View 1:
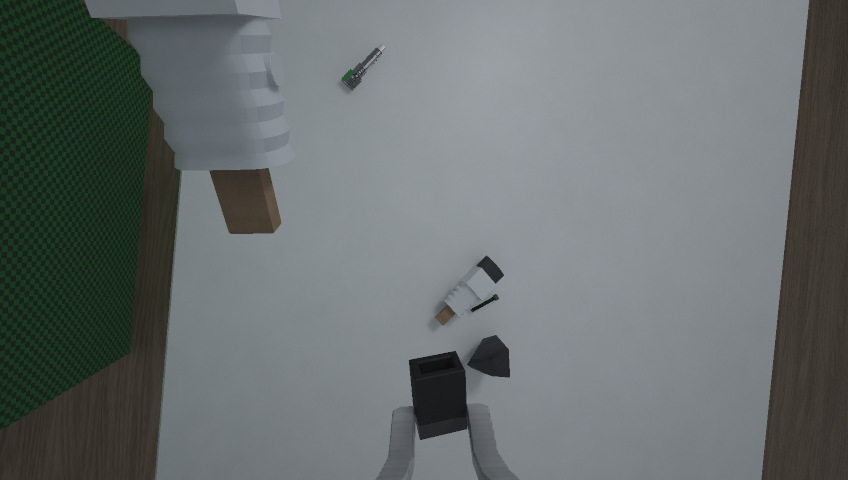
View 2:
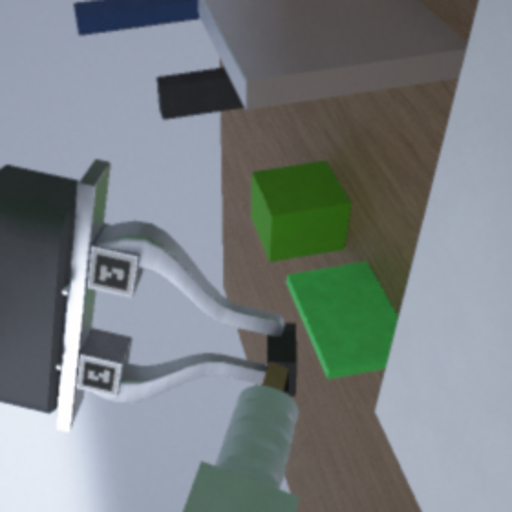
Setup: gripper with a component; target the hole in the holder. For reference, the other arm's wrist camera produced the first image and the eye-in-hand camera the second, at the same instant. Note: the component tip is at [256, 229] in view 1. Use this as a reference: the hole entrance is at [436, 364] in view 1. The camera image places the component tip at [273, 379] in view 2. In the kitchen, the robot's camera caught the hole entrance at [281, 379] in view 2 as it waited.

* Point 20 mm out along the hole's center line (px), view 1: [432, 308]
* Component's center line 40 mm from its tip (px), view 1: [203, 38]
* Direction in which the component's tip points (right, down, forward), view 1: [0.02, 0.87, 0.48]
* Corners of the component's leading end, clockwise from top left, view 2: [269, 361], [288, 368], [277, 396], [259, 390]
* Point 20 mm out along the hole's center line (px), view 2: [282, 419]
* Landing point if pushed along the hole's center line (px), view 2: [274, 274]
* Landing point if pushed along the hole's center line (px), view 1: [295, 400]
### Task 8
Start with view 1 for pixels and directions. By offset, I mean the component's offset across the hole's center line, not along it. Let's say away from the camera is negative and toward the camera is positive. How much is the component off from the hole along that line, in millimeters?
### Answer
+2.8 mm
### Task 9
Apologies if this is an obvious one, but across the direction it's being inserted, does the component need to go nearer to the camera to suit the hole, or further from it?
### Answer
further
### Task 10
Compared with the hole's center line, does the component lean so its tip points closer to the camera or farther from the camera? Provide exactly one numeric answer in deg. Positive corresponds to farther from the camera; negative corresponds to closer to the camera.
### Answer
10.0
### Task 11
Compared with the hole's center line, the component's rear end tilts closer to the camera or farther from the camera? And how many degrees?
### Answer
Closer, 10.0°
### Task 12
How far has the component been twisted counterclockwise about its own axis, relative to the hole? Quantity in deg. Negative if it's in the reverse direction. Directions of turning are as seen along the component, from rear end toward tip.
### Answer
-13.6
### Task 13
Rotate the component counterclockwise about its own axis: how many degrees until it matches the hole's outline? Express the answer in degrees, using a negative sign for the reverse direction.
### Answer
13.6
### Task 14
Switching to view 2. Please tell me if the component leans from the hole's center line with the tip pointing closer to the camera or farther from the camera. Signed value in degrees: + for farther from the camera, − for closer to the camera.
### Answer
0.0
